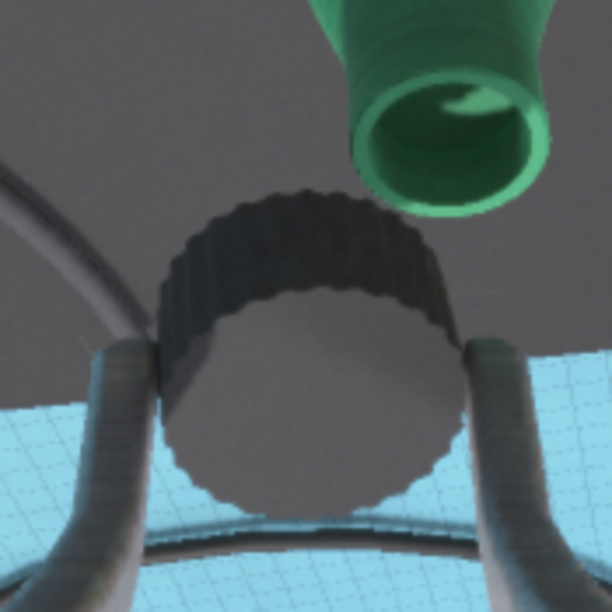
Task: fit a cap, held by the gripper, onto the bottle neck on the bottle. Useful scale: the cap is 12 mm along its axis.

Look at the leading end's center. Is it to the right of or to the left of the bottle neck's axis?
left
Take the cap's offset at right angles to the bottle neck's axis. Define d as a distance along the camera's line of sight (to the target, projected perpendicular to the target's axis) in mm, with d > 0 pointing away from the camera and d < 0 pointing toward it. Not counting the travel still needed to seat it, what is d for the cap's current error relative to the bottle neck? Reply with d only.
4
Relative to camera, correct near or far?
Near
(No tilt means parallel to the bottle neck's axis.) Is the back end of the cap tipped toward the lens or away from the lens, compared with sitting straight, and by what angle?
Toward the lens, 5°
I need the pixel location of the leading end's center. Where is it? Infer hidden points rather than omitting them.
(301, 306)
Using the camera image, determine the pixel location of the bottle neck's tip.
(449, 146)
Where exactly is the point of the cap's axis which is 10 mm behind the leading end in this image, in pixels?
(313, 388)
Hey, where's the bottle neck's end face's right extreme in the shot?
(550, 142)
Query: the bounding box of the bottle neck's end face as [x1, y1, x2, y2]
[349, 68, 550, 219]
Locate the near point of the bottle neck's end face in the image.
(448, 68)
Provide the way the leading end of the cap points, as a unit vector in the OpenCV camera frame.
[-0.10, -0.48, 0.87]
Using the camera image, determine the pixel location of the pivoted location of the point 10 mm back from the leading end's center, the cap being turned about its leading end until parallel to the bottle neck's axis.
(300, 397)
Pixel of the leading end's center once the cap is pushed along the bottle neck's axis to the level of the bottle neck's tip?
(302, 182)
